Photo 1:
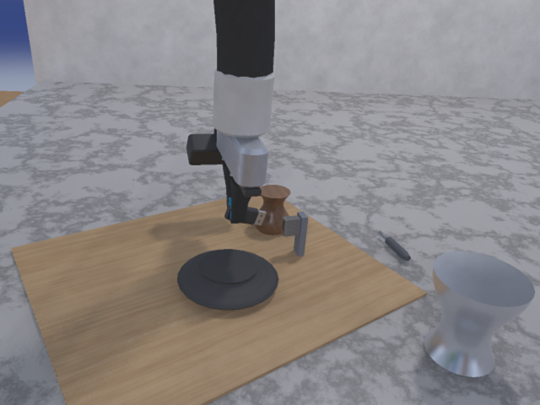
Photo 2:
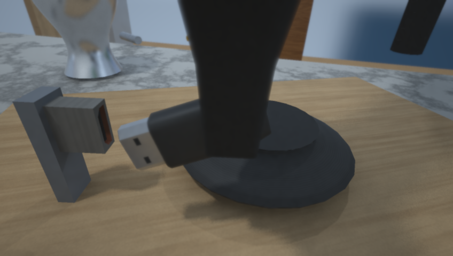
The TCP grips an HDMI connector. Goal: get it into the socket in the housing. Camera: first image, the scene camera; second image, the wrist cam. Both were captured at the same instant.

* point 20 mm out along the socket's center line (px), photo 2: (163, 129)

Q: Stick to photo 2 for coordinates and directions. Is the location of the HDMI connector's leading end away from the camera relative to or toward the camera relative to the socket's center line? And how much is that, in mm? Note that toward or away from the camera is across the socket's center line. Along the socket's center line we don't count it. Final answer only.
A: toward, 14.6 mm

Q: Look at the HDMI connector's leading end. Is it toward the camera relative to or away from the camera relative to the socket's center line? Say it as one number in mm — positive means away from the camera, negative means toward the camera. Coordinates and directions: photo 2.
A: -14.6

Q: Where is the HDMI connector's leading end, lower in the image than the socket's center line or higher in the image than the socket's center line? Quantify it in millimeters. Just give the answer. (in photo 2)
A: lower, 7.0 mm

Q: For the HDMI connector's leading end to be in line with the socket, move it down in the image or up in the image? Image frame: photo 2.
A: up
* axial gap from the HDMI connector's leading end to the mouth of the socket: 14.8 mm

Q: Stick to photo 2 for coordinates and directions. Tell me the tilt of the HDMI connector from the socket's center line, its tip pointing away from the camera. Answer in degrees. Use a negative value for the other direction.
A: 6

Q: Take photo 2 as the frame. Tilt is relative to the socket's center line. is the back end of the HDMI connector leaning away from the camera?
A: no
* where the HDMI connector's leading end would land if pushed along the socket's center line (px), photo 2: (76, 148)
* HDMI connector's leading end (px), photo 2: (130, 150)
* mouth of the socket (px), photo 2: (104, 126)
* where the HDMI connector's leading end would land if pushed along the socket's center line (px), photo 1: (277, 216)

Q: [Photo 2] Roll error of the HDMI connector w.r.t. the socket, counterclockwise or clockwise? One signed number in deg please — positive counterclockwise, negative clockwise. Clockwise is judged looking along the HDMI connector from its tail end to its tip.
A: -2
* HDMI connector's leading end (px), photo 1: (263, 218)

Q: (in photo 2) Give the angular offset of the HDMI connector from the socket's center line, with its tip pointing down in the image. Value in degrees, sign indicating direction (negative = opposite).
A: 19

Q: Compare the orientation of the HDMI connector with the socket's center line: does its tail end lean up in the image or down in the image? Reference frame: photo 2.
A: up
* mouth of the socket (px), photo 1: (283, 226)
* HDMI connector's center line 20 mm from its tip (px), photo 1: (244, 214)
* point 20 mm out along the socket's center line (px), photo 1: (262, 228)

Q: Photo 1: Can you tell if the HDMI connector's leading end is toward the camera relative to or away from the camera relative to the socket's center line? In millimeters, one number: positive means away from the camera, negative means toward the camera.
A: 12.7

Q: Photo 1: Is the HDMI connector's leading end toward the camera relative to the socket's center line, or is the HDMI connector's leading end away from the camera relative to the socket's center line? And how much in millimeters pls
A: away, 12.7 mm

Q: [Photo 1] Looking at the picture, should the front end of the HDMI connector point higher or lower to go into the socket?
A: higher
